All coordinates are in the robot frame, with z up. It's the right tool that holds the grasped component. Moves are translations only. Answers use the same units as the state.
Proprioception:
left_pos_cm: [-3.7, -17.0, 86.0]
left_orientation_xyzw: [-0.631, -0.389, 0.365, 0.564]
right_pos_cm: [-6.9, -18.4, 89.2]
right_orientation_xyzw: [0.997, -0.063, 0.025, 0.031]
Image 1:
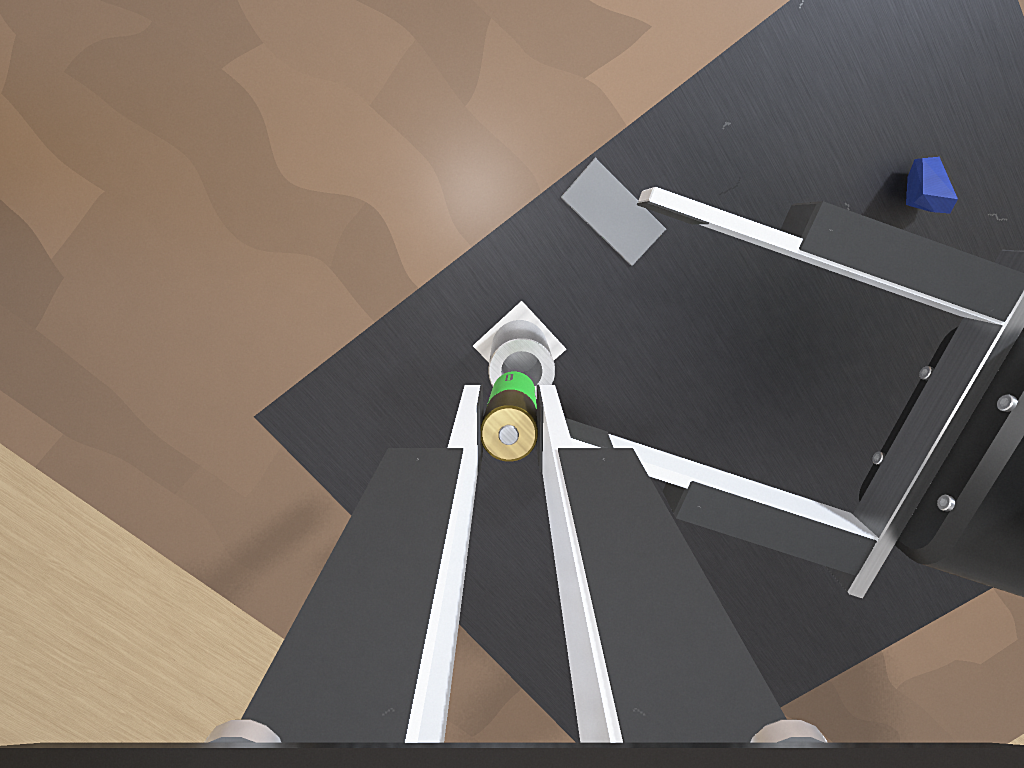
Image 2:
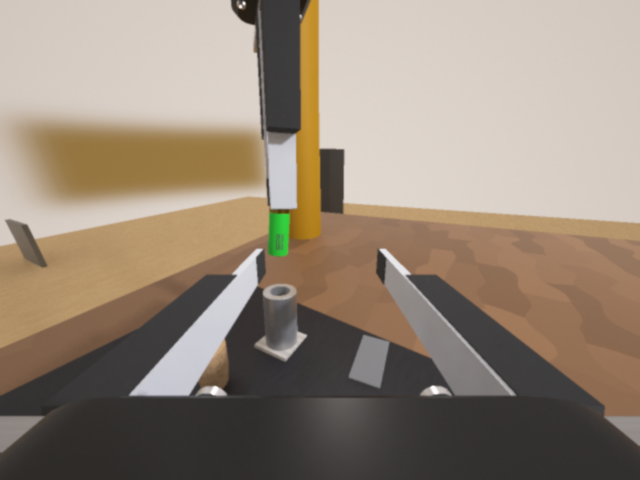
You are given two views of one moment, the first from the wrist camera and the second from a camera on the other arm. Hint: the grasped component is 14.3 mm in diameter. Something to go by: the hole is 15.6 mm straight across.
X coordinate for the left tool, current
-3.7 cm
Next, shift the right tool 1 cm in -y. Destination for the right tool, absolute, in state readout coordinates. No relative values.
[-6.9, -19.4, 89.2]
